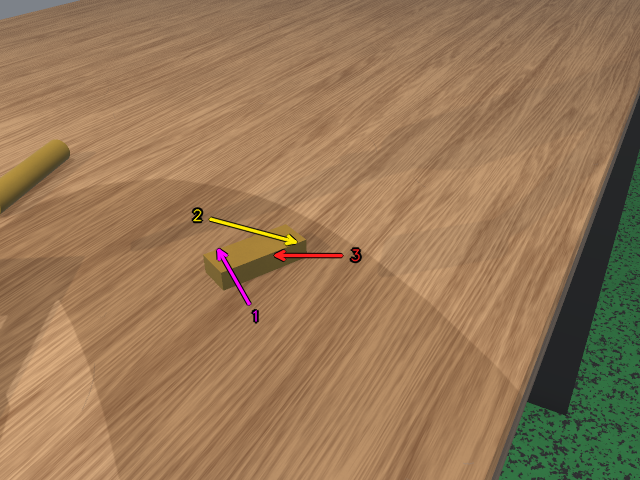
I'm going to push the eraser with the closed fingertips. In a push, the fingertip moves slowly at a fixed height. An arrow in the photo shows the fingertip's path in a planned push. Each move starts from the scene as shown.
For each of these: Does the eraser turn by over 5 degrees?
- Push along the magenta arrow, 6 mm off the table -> Yes.
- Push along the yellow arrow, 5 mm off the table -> Yes.
